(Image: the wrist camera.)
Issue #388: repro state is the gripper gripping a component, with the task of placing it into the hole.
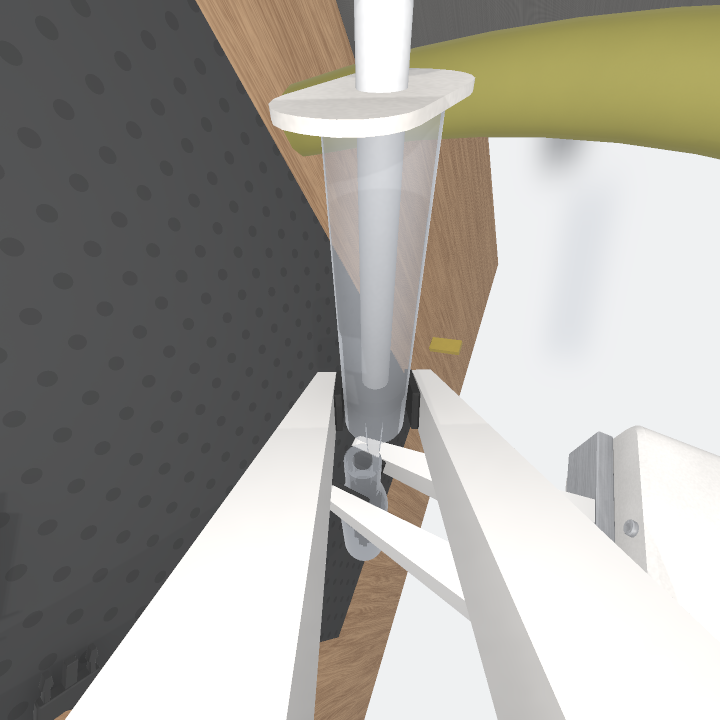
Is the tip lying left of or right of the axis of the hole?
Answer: Right
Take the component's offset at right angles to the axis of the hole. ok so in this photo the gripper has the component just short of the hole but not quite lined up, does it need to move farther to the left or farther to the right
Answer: farther to the left
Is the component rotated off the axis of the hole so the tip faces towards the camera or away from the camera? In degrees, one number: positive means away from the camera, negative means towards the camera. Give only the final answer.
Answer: 0
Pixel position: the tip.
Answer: (373, 448)
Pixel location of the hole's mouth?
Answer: (362, 460)
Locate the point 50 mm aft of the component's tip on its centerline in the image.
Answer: (376, 334)
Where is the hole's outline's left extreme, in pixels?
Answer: (352, 460)
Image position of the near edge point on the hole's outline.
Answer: (362, 470)
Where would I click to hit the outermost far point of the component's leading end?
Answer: (373, 442)
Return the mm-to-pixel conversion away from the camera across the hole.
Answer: 2.7
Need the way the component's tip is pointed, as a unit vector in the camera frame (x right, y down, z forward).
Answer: [0.02, 0.68, 0.73]
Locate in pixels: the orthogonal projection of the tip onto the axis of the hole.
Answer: (362, 449)
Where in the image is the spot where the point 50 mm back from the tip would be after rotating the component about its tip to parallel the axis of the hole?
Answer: (377, 335)
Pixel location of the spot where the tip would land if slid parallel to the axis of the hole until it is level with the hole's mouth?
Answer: (373, 459)
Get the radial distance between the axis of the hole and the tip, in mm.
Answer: 4 mm
